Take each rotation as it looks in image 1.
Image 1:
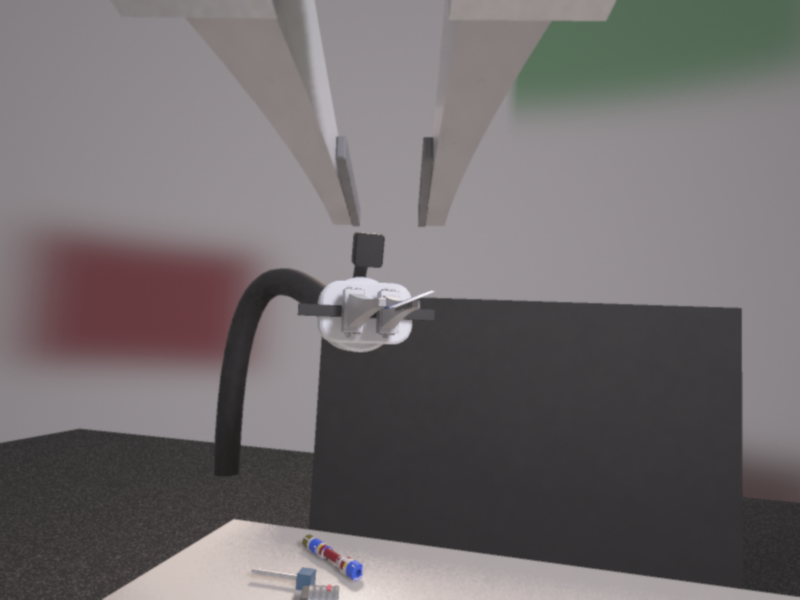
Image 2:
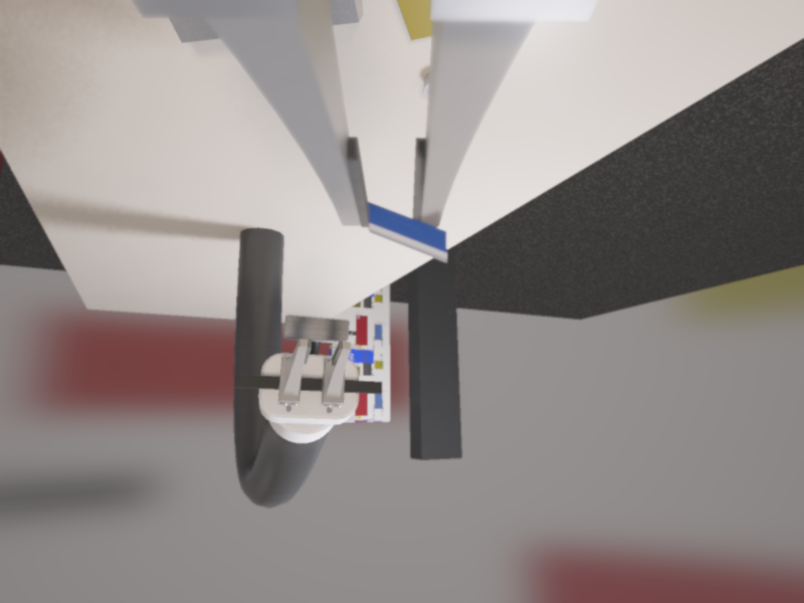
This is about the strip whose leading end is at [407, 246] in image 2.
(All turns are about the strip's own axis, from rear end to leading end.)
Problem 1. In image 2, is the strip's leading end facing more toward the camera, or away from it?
away
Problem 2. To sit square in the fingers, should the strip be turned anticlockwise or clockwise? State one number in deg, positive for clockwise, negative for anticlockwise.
23
